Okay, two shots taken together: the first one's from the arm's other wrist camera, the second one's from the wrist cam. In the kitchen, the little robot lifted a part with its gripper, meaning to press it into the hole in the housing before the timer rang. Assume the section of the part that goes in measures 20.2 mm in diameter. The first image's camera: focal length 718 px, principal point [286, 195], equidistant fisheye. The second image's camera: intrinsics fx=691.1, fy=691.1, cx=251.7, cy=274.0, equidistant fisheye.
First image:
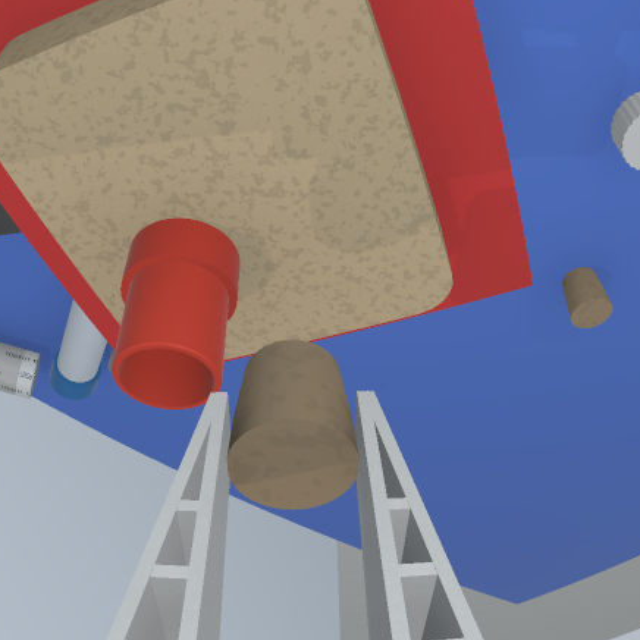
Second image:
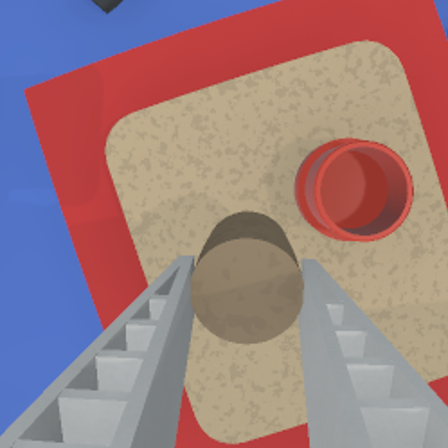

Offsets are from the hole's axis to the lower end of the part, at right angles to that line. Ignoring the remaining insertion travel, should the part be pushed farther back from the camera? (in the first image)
Yes.
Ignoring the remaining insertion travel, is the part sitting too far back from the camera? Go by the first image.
No.
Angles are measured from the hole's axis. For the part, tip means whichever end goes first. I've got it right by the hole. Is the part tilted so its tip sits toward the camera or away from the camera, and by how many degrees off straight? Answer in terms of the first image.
Tip away from the camera, 14°
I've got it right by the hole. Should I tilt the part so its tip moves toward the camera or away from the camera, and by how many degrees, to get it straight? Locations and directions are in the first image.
Tip toward the camera, 14°
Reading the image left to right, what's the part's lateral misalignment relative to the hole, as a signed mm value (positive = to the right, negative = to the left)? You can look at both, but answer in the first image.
+25 mm
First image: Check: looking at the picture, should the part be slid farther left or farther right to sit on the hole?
Farther left
